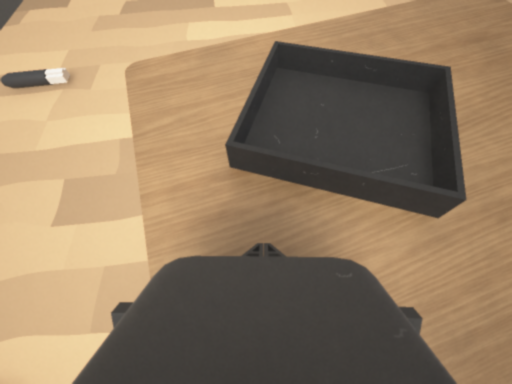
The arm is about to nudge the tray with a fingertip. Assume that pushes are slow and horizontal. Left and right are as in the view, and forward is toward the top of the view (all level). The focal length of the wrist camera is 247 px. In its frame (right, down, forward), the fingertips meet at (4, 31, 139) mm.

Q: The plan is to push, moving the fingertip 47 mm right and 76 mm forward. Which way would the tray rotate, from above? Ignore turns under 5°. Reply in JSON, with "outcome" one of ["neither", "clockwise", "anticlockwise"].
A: {"outcome": "neither"}

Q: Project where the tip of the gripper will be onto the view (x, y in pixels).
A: (327, 141)

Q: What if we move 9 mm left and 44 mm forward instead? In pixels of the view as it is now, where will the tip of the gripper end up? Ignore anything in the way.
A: (248, 180)
